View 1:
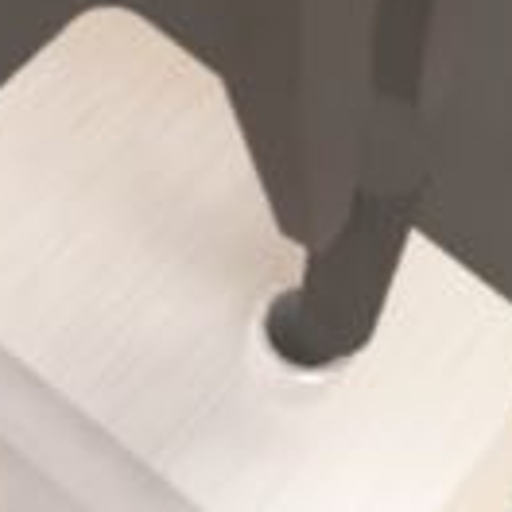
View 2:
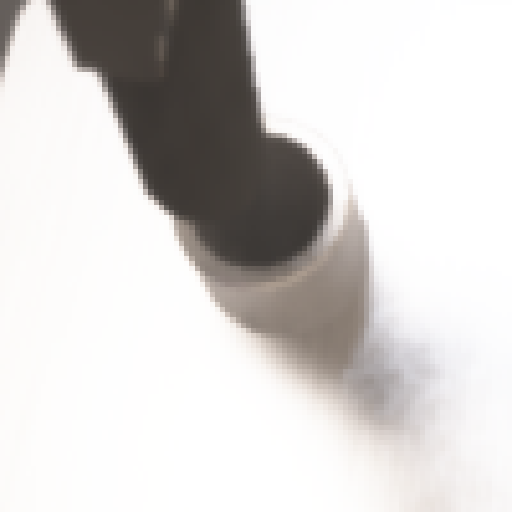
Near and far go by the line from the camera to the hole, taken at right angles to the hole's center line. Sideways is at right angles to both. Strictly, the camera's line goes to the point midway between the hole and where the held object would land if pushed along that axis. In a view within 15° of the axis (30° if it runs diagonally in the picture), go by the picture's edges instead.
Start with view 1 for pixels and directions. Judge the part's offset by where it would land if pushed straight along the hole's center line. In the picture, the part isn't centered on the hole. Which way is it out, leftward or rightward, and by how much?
Rightward, 3.1 mm

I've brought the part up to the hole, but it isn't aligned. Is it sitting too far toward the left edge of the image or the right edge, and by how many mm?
The right edge, 3.1 mm

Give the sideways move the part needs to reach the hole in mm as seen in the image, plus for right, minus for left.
-3.1 mm

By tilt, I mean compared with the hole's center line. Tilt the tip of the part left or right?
Left
